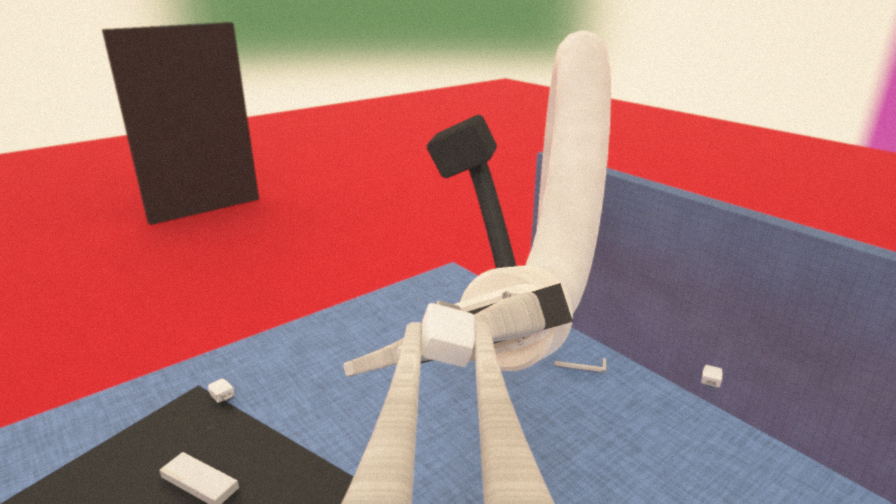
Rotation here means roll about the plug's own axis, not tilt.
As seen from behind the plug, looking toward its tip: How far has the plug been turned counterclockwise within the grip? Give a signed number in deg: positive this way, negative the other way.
-18
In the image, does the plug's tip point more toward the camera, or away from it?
Away
